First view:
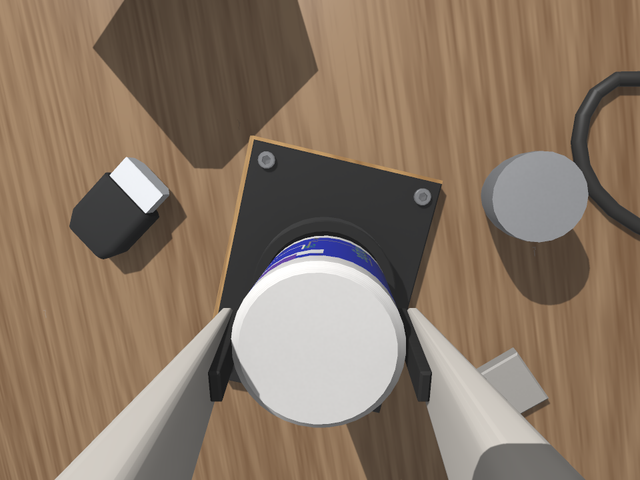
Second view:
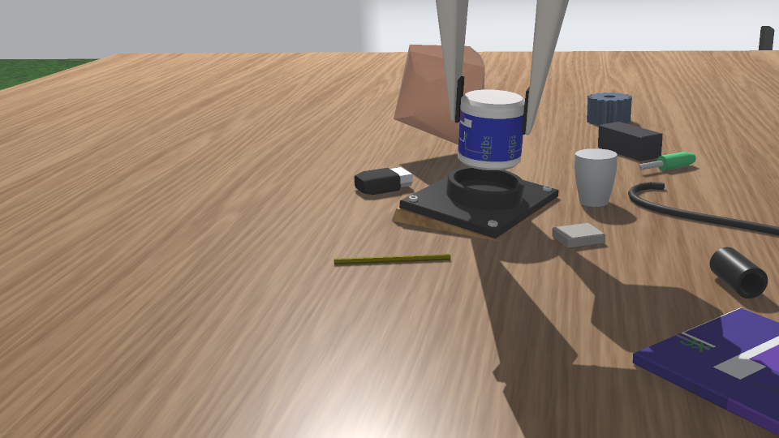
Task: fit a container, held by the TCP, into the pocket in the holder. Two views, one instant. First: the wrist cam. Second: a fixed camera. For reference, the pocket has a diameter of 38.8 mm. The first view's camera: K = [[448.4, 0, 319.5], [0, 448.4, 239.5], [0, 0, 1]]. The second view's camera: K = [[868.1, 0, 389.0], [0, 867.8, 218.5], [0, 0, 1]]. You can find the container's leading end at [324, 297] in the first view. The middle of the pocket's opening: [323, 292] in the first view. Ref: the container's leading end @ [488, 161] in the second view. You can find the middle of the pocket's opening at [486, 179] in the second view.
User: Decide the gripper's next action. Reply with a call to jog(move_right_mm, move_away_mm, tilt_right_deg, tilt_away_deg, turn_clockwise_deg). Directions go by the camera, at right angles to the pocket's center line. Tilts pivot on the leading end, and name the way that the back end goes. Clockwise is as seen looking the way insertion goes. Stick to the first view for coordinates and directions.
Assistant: jog(-0.1, 1.4, 3, 0, 0)
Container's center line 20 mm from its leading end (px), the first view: [321, 320]
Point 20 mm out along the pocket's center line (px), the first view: [324, 311]
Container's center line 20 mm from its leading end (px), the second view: [491, 128]
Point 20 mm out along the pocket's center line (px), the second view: [490, 147]
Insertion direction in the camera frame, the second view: [-0.07, 0.92, 0.40]
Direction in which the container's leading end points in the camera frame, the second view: [-0.03, 0.92, 0.38]
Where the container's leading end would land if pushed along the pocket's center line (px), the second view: [486, 178]
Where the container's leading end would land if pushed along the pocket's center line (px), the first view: [324, 287]

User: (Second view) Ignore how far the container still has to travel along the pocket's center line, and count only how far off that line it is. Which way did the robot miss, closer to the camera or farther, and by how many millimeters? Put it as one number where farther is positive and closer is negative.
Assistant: +1.4 mm
